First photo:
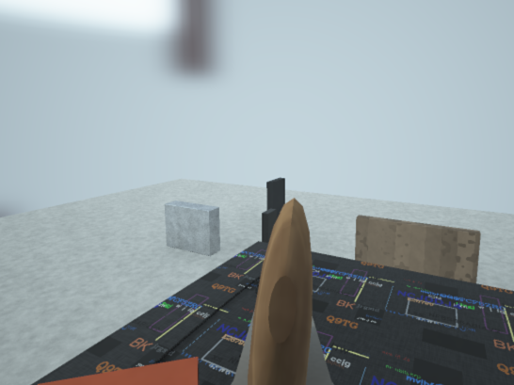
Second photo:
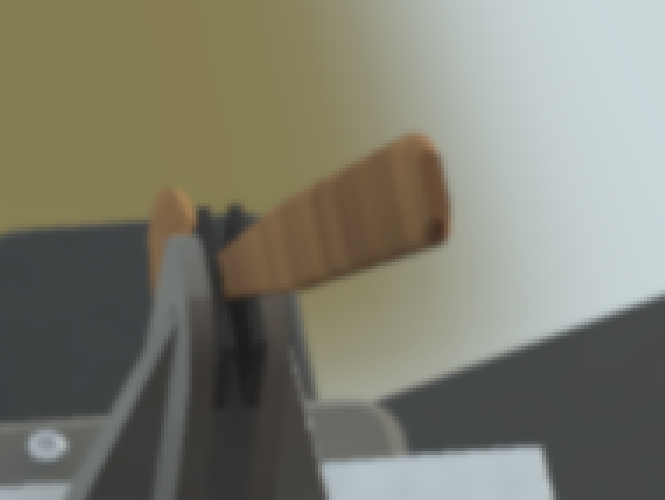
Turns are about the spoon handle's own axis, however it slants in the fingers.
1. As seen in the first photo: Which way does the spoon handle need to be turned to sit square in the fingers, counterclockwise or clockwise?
Counterclockwise
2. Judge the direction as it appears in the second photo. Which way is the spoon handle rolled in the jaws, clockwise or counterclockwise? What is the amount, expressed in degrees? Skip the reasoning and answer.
Counterclockwise, 6.1°
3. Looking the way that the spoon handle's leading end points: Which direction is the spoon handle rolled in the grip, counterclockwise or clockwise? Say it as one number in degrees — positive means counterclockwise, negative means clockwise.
-6.1
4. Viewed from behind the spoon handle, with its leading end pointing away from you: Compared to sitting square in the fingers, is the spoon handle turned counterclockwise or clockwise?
Clockwise
